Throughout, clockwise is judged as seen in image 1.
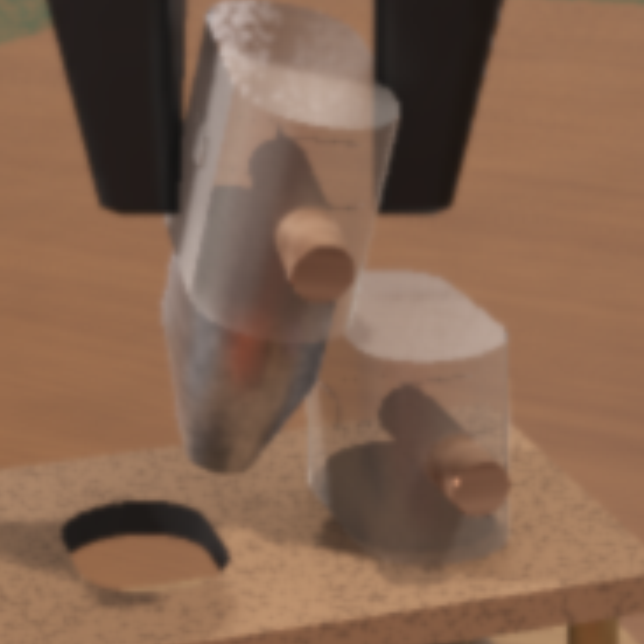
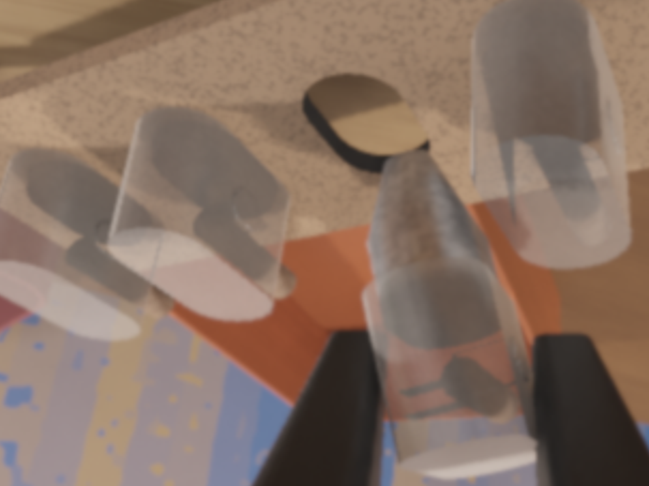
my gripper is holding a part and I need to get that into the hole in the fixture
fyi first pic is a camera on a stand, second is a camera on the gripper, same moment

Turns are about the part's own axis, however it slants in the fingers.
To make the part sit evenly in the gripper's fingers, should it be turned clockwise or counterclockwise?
clockwise
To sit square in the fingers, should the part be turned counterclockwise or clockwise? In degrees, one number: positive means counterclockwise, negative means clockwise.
-16
